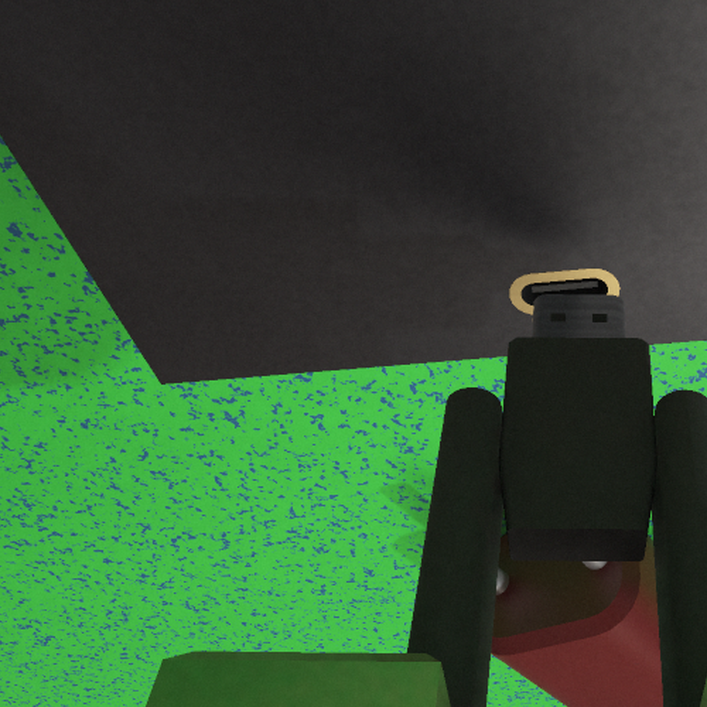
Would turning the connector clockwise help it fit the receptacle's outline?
No.

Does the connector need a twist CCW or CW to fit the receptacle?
It needs a 7° twist CCW.

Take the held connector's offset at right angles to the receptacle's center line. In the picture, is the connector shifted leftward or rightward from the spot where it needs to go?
It's shifted rightward.

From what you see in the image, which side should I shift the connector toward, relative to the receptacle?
The left

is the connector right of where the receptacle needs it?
yes

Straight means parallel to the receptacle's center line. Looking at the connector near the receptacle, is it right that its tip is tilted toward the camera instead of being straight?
Yes

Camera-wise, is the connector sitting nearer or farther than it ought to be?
nearer

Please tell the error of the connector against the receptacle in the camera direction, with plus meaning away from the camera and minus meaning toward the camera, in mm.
-4.0 mm

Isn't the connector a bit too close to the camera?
Yes
